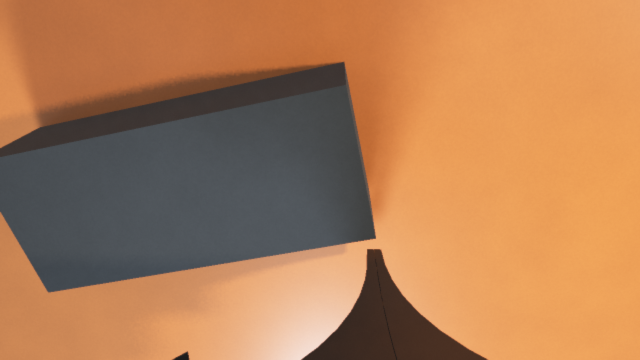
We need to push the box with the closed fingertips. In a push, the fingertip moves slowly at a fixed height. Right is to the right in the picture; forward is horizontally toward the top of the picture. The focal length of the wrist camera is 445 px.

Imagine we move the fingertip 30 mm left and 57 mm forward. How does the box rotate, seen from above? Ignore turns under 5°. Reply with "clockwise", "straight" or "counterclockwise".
counterclockwise

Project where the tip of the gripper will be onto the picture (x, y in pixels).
[277, 84]

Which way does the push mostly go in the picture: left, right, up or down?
up

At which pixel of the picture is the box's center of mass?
[194, 178]

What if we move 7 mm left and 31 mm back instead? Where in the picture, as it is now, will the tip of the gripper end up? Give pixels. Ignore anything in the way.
[348, 325]

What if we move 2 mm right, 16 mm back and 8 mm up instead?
[377, 307]

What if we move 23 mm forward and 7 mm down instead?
[375, 183]

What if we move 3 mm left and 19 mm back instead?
[362, 299]

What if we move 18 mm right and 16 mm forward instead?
[432, 213]
